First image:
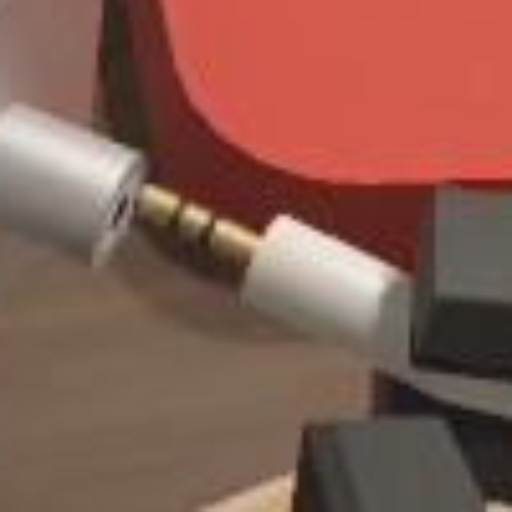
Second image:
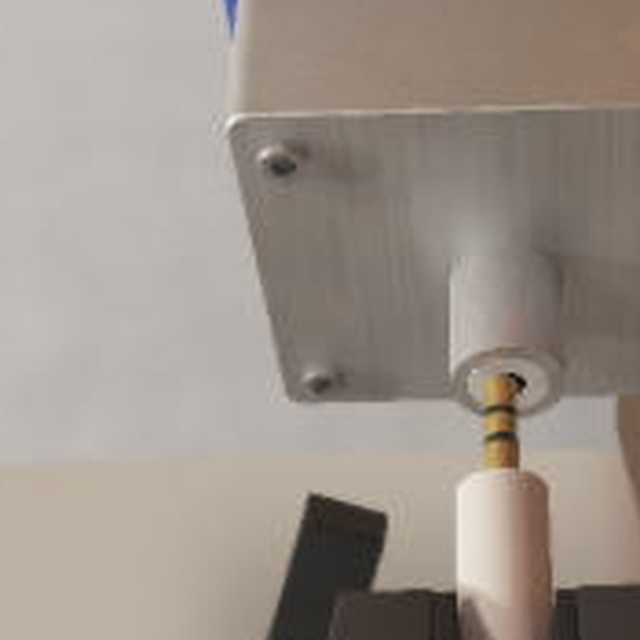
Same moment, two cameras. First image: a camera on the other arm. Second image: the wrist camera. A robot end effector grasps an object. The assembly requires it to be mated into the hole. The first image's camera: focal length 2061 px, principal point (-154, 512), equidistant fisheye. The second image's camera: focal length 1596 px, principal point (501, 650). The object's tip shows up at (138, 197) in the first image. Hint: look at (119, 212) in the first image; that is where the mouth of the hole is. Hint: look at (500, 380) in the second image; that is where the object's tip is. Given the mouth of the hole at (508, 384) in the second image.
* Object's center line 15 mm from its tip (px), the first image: (271, 261)
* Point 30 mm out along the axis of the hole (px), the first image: (391, 332)
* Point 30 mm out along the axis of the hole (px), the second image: (514, 624)
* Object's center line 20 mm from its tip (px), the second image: (504, 543)
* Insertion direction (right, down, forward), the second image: [-0.02, -0.88, 0.48]
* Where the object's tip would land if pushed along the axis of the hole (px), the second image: (499, 372)
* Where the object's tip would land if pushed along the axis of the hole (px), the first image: (128, 192)
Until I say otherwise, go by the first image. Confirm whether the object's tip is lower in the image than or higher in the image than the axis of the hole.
Higher
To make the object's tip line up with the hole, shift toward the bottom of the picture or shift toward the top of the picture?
Down
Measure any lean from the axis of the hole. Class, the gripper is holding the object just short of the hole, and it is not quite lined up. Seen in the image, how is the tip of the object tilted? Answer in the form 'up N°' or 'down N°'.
up 2°
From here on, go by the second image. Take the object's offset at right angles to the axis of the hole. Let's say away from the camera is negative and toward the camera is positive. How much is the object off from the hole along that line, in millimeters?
+2.1 mm
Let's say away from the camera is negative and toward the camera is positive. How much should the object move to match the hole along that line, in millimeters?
-2.1 mm
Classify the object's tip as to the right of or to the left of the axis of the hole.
Left
